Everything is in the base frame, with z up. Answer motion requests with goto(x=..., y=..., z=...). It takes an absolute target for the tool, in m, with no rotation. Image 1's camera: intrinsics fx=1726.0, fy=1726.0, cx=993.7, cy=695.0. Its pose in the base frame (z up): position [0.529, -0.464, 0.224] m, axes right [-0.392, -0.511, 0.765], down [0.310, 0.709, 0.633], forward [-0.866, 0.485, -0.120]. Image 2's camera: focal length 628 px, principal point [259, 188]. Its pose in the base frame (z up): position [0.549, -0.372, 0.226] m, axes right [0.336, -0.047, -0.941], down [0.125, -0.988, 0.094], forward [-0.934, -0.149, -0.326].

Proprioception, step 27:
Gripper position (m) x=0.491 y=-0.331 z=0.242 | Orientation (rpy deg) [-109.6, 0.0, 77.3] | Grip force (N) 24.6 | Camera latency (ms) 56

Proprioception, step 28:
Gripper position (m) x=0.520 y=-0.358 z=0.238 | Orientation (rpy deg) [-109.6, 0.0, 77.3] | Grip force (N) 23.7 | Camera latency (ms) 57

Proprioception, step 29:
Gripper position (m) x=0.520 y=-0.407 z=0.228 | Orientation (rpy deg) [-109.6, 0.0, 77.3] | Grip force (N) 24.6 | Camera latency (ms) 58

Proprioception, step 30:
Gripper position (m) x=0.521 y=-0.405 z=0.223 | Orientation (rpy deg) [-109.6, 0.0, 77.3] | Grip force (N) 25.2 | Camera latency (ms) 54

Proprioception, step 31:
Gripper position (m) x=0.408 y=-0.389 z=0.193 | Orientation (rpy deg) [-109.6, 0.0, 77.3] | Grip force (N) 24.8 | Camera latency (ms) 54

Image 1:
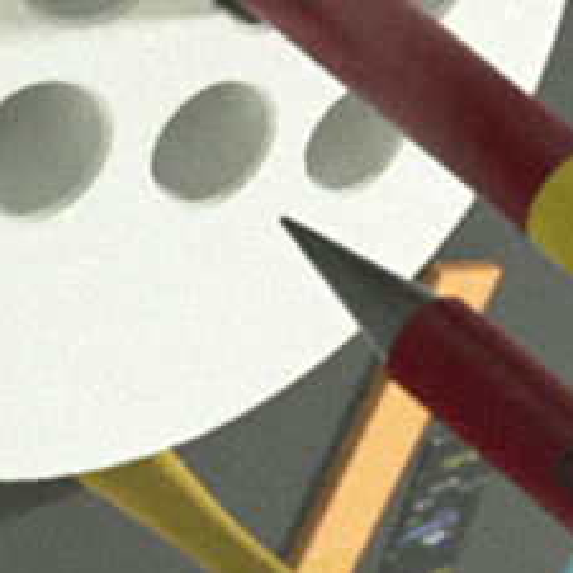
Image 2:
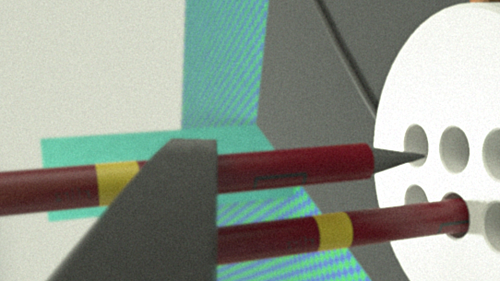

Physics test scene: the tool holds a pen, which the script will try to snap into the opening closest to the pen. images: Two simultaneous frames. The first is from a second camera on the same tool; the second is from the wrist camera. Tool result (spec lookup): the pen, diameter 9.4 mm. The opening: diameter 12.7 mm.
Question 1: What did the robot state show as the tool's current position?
x=0.408 y=-0.389 z=0.193
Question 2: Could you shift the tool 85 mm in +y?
goto(x=0.408, y=-0.304, z=0.193)
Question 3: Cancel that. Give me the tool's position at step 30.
x=0.521 y=-0.405 z=0.223
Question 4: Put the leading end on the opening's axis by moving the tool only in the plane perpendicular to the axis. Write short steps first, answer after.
Now at x=0.408 y=-0.389 z=0.193
Move by x=-0.003 y=0.001 z=0.000
x: 0.408 - 0.003 = 0.405
y: -0.389 + 0.001 = -0.388
z: 0.193 + 0.000 = 0.193
Final answer: goto(x=0.405, y=-0.388, z=0.193)
